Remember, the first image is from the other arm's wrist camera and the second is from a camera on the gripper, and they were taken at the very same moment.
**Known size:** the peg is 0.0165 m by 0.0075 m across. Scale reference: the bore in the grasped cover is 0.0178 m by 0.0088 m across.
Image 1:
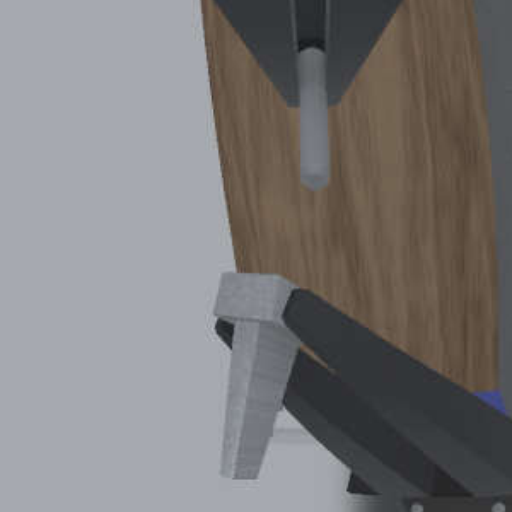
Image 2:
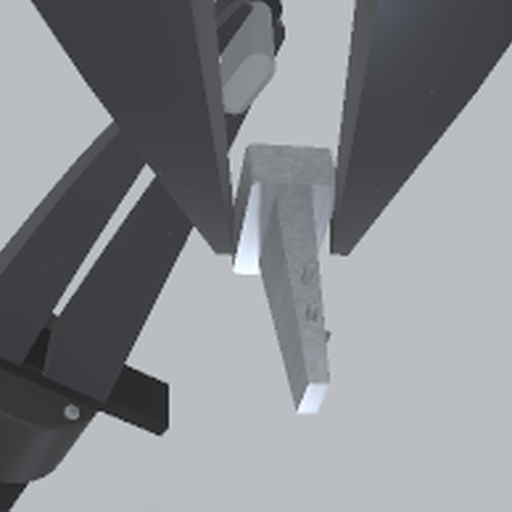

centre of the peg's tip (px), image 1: (315, 182)
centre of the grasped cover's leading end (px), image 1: (277, 290)
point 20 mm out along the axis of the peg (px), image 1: (317, 257)
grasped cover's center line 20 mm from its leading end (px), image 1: (260, 371)
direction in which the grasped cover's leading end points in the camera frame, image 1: [0.17, -0.84, 0.52]
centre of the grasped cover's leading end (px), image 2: (277, 192)
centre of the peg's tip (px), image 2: (246, 88)
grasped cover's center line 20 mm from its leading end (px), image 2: (291, 272)
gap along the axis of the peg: 28.6 mm
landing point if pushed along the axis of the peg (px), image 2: (272, 122)
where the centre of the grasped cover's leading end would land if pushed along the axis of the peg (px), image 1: (277, 178)
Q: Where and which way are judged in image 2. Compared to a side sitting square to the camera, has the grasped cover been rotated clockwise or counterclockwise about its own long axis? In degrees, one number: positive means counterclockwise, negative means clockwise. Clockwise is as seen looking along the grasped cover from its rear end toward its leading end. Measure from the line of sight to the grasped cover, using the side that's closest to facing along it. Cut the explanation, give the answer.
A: -17.3
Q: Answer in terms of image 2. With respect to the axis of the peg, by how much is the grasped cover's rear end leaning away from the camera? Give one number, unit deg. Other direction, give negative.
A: 12.4
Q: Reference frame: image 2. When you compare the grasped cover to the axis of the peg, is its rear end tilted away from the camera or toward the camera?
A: away
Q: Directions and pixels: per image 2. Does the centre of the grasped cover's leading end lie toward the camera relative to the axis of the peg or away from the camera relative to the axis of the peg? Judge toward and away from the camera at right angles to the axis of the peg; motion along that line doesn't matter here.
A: away
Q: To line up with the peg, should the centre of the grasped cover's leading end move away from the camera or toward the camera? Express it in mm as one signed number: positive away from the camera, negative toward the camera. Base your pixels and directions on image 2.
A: -8.8
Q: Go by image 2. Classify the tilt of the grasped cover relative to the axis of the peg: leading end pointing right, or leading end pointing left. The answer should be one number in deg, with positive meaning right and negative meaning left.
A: -4.7
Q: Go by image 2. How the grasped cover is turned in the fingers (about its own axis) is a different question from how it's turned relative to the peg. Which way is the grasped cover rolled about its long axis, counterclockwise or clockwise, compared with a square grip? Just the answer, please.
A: clockwise
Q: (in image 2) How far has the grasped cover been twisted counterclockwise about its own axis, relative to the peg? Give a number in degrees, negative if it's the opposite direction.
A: 26.8
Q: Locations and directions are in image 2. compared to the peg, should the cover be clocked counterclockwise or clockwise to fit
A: clockwise
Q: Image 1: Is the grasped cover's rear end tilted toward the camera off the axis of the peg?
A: yes
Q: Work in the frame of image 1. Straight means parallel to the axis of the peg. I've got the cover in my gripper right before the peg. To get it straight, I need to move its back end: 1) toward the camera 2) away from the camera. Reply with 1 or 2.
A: 2
